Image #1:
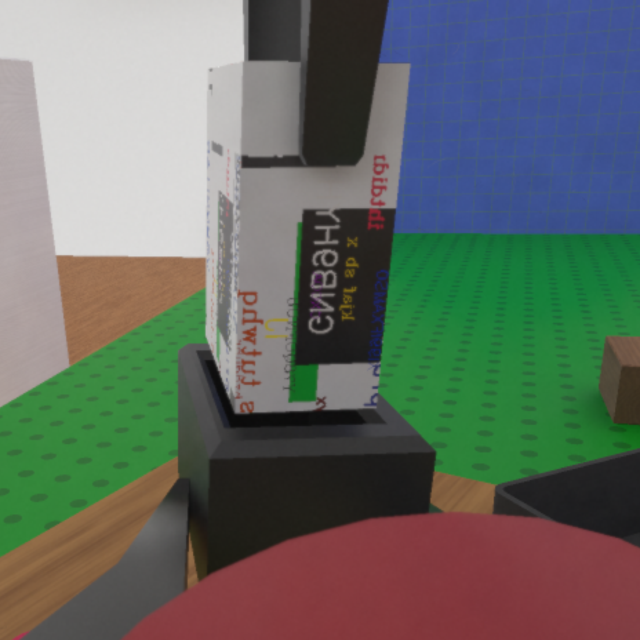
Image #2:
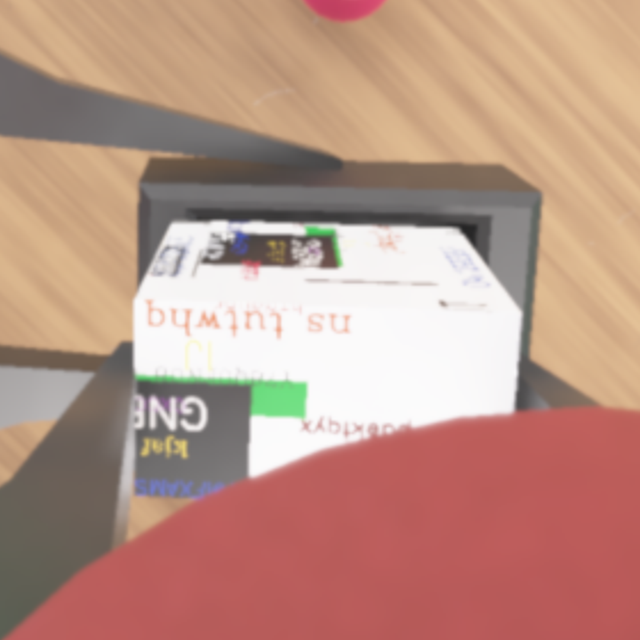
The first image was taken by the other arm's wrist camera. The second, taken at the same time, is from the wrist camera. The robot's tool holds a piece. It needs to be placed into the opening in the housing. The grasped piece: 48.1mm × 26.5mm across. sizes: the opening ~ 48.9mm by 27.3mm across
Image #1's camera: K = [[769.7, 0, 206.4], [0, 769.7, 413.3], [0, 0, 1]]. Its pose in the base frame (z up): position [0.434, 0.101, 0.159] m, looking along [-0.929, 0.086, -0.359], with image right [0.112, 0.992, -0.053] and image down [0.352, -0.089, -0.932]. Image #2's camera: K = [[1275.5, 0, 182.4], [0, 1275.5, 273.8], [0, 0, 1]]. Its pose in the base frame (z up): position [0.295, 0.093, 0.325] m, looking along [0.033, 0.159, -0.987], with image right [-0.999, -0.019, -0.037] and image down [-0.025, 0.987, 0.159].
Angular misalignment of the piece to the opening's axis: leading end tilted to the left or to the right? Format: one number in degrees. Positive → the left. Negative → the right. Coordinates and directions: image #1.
0
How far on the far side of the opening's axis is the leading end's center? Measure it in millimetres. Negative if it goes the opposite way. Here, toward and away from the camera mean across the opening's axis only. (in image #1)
-4
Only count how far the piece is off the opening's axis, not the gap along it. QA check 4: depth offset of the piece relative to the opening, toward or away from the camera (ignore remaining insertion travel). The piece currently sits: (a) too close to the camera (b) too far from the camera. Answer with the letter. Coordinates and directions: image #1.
a
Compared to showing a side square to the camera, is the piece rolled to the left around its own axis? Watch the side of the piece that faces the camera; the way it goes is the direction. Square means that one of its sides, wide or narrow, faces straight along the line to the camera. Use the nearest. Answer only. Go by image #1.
no
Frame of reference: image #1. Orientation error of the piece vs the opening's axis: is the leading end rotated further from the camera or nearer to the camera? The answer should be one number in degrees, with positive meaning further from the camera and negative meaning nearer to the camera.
2
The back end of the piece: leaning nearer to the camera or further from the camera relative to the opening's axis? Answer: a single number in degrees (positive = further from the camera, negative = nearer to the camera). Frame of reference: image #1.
-2
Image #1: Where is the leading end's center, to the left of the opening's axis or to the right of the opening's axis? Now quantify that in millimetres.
0 mm
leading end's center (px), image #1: (280, 367)
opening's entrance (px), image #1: (278, 382)
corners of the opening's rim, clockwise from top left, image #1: (204, 352), (312, 350), (373, 420), (233, 424)
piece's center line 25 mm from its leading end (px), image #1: (285, 249)
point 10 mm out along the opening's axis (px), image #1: (280, 337)
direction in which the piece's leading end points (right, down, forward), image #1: [-0.01, 0.92, 0.39]
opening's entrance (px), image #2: (334, 299)
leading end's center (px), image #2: (311, 300)
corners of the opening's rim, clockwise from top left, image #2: (196, 219), (479, 225), (469, 377), (193, 369)
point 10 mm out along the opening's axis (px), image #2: (339, 313)
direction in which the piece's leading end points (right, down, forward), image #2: [0.08, -0.21, 0.97]
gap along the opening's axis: 5 mm
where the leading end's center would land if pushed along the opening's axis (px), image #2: (309, 294)
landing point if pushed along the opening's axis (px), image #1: (279, 388)
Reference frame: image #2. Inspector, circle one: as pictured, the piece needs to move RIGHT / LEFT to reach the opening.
Right
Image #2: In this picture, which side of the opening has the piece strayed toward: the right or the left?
It has strayed toward the left.
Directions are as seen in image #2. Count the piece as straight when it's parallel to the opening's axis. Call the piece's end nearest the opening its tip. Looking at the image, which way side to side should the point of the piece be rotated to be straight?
Left
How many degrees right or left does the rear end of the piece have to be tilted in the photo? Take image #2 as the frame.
2° right.
